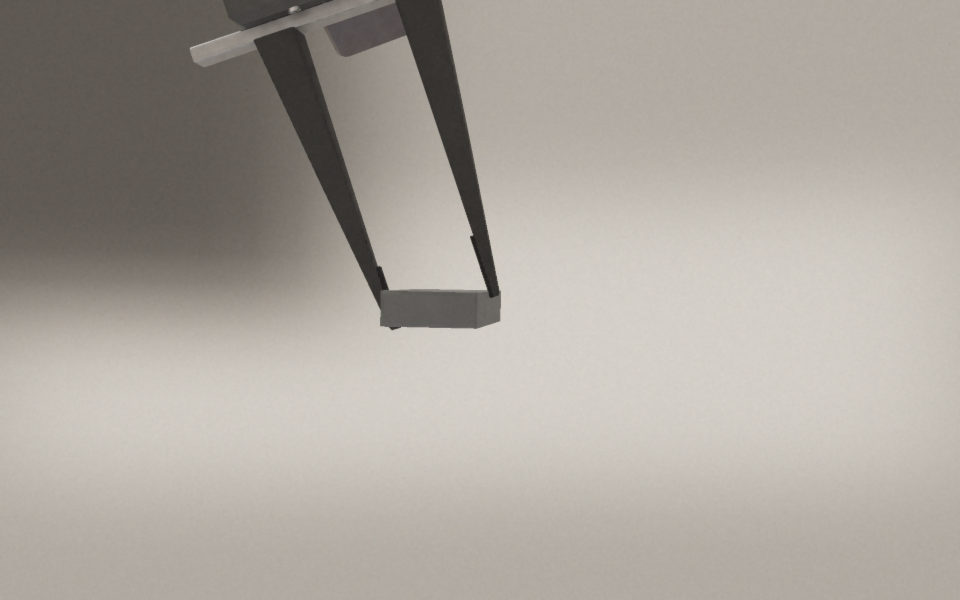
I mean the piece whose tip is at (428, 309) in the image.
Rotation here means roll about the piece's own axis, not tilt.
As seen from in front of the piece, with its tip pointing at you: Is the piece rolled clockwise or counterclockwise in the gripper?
Clockwise
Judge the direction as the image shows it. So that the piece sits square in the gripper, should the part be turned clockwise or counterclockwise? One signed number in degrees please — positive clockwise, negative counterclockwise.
-19
